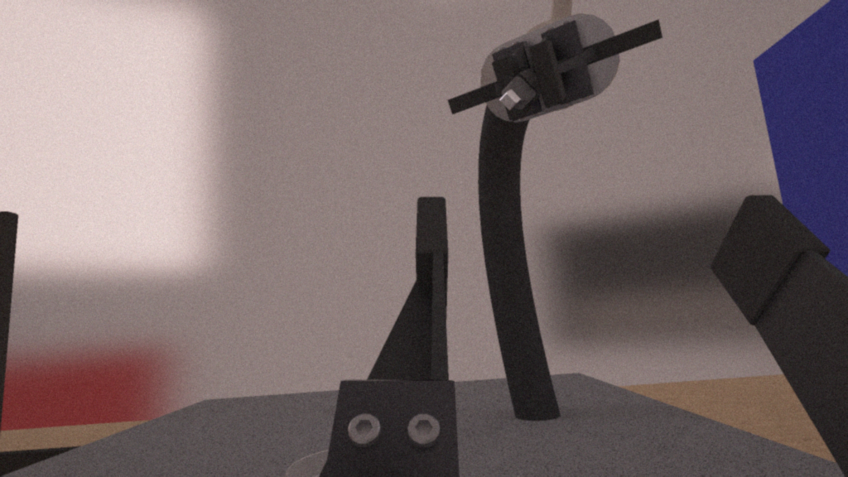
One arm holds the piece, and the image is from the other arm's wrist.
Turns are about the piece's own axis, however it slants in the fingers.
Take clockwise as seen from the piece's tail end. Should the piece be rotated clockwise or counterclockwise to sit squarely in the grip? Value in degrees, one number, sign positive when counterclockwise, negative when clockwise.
+27
